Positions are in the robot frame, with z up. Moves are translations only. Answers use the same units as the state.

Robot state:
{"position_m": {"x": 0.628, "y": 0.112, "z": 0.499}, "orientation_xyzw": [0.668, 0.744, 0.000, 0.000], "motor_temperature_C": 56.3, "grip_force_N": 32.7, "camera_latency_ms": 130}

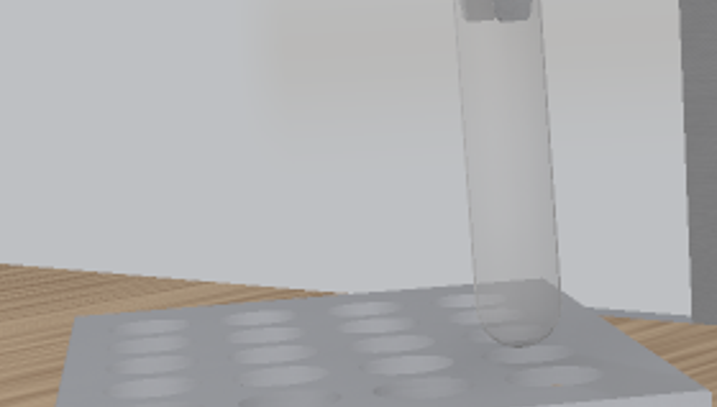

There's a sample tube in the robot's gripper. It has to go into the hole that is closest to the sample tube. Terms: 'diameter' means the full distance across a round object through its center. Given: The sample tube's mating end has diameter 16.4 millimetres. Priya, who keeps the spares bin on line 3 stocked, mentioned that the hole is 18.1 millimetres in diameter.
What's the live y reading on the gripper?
0.112
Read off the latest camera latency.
130 ms
